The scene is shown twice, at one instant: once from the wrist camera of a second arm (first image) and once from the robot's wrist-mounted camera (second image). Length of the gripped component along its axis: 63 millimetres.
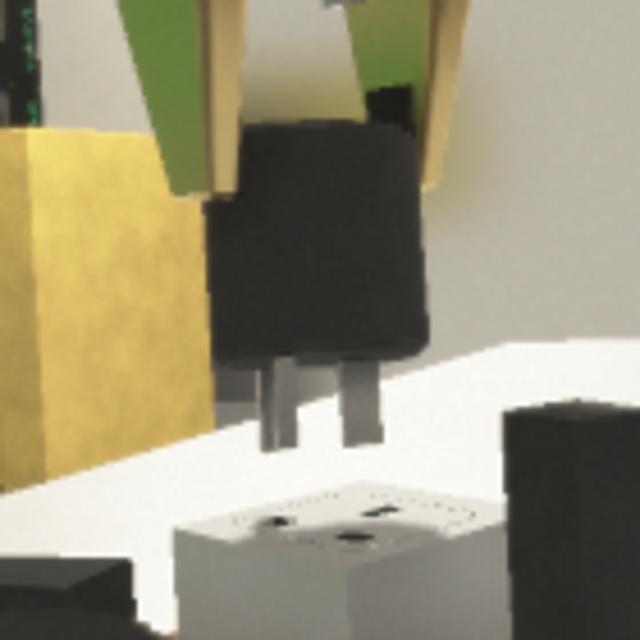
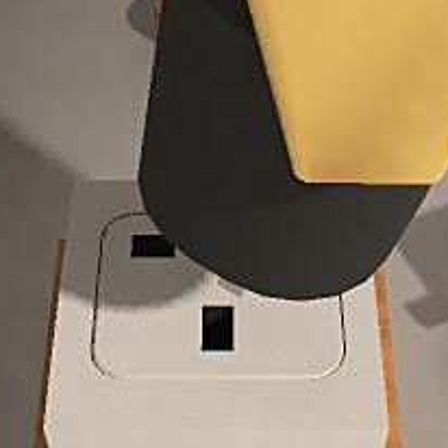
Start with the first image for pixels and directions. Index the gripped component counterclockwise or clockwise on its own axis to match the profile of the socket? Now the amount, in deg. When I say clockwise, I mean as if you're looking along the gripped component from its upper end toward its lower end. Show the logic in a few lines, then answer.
Across its lower end, its midline runs from (268, 452) to (382, 445)
Matched to the socket, that would run from (280, 450) to (368, 447)
So it's rolled about 30° clockwise
Answer: Counterclockwise, 30°
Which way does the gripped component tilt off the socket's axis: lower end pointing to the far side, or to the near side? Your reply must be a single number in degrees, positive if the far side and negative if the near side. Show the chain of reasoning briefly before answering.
If it were straight, the gripped component would be seen about 80° from end-on
It's seen about 91° from end-on
Its upper end leans 91 - 80 = 11° to the far side, so its lower end points to the near side
Answer: -11
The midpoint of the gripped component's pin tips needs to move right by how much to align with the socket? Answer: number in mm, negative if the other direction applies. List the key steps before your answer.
Lower end at (325, 448), socket at (352, 518)
Gap along the axis ≈ 12.9 mm
Pushed straight in, it lands at (329, 513)
Its miss has a component of 22.9 px left
Scale that way ≈ 5.07 px/mm
Offset = 22.9 / 5.07 = 4.5 mm
Answer: 4.5
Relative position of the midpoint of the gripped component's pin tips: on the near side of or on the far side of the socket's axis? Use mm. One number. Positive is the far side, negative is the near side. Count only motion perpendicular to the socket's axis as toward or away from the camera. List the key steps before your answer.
The first image: lower end at (325, 448), socket at (352, 518)
The second image: lower end at (266, 240), socket at (218, 290)
Let g be the gap along the axis, d the offset away from the first image's camera, and s the offset to the right in the first image
s ≈ -4.5 mm
In the first image it looks 13.9 mm out along the axis: 0.97 g + 0.22 d = 13.9
In the second image it looks 7.4 mm across the axis (right is positive): 0.75 d - 0.67 s = 7.4
Solving: g = 13.0 mm, d = 5.8 mm
Answer: 5.8
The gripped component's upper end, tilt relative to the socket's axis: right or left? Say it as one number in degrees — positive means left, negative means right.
0
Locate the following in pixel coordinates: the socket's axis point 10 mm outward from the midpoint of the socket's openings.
(349, 467)
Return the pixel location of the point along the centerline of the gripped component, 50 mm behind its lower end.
(312, 204)
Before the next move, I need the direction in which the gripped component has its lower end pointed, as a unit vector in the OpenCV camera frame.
[0.06, 0.98, -0.19]
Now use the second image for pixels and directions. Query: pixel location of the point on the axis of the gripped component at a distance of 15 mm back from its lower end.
(284, 182)
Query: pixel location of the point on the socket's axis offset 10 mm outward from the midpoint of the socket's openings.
(217, 250)
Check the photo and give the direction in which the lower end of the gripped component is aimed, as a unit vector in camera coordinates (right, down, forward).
[-0.15, 0.50, 0.86]
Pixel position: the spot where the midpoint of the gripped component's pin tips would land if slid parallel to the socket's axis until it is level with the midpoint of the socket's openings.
(264, 292)
